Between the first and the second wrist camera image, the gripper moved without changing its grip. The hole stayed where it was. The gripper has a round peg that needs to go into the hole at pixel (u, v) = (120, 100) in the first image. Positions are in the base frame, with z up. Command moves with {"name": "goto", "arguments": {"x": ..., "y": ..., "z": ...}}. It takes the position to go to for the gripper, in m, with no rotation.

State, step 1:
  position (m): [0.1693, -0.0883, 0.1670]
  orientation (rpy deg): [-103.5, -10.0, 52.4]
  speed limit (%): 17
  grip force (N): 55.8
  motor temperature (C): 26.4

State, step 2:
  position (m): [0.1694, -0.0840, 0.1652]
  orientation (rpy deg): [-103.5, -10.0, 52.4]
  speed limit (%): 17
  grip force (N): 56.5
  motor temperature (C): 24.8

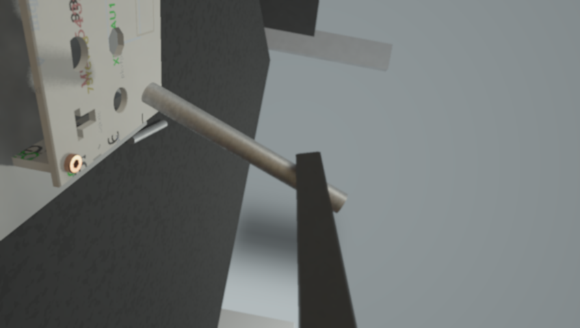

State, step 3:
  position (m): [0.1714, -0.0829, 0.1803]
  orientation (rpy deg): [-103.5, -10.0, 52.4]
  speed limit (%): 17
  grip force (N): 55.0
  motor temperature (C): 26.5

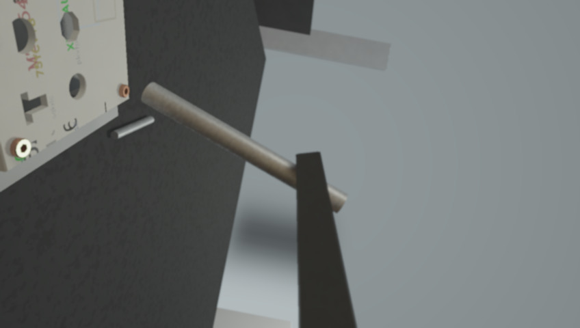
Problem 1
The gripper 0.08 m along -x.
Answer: {"name": "goto", "arguments": {"x": 0.0914, "y": -0.0829, "z": 0.1803}}
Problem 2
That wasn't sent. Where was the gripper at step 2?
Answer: [0.1694, -0.0840, 0.1652]
